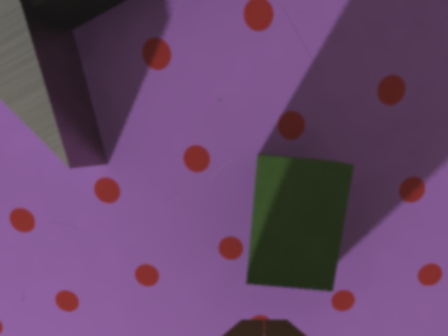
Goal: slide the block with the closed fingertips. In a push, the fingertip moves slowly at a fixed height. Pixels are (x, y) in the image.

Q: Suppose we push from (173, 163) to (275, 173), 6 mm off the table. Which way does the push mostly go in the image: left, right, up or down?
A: right

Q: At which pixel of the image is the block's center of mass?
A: (293, 218)

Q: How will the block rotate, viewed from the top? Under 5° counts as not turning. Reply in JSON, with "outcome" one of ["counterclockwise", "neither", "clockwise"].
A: {"outcome": "clockwise"}
